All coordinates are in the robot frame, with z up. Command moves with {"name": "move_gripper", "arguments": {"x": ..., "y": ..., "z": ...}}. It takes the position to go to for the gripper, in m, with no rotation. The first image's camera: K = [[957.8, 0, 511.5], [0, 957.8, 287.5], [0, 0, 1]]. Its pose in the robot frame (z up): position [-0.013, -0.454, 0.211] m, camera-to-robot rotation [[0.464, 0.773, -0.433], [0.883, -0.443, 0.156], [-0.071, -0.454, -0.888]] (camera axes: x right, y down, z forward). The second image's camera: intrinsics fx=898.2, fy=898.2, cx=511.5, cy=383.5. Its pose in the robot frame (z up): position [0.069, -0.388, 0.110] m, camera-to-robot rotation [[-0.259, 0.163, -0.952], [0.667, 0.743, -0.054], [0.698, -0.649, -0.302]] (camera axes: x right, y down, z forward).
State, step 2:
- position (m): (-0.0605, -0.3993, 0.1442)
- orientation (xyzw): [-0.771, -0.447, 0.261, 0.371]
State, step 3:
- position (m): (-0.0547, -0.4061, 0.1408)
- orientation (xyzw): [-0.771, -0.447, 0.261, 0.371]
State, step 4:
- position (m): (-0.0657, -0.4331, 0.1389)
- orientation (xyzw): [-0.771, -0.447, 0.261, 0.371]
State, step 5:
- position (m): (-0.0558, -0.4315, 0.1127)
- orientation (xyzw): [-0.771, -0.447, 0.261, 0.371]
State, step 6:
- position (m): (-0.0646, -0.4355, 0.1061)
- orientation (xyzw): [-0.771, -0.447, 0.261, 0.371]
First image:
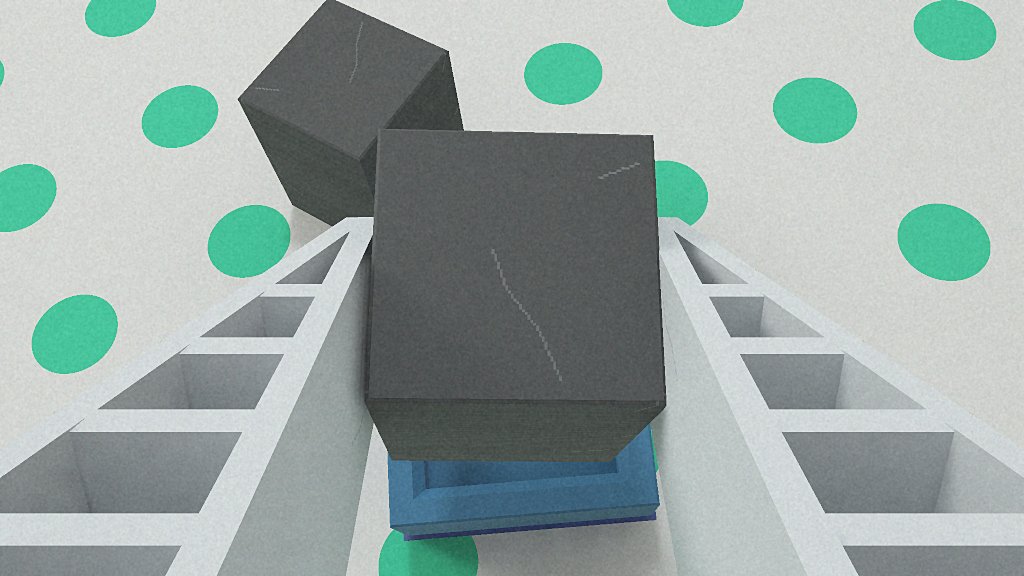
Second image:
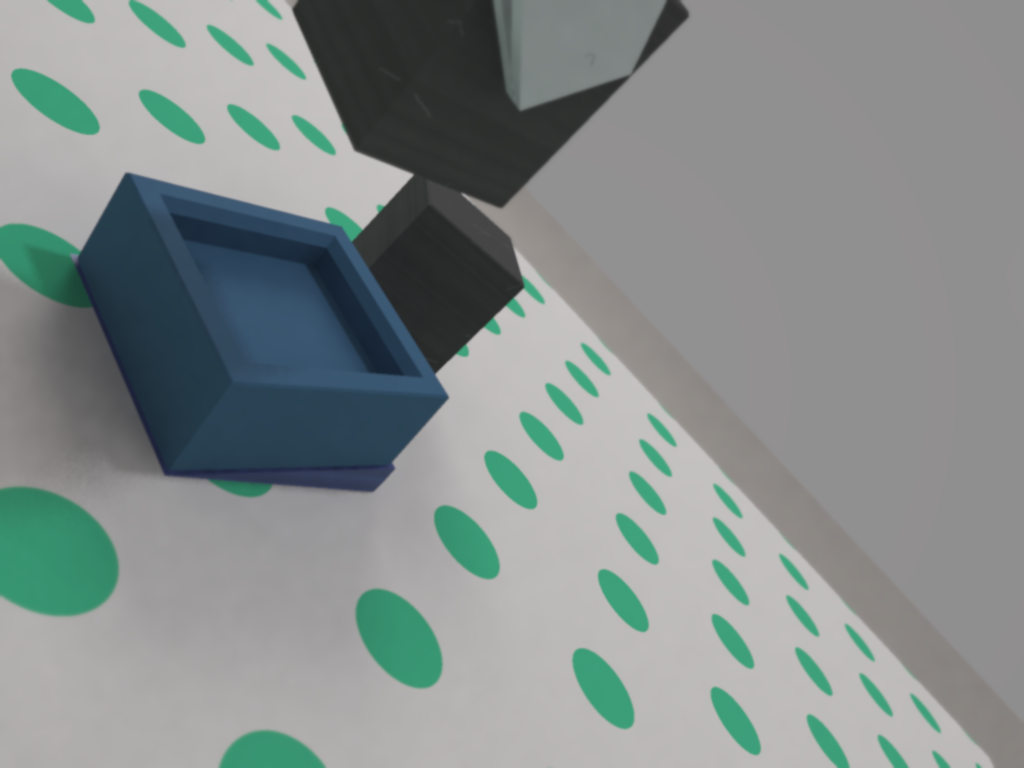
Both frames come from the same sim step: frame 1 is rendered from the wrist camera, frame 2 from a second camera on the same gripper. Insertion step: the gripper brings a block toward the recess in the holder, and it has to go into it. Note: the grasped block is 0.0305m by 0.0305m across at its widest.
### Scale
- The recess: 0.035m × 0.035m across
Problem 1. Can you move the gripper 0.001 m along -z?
{"name": "move_gripper", "arguments": {"x": -0.0646, "y": -0.4355, "z": 0.1051}}
